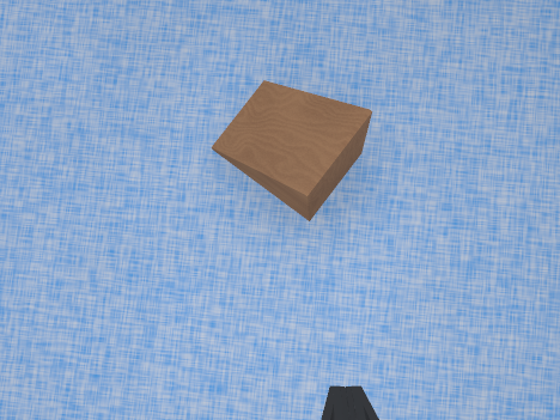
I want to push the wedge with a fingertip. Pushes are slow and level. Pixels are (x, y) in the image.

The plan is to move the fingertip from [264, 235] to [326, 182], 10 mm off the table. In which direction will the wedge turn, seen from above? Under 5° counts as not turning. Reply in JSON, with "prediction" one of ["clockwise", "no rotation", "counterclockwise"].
{"prediction": "counterclockwise"}
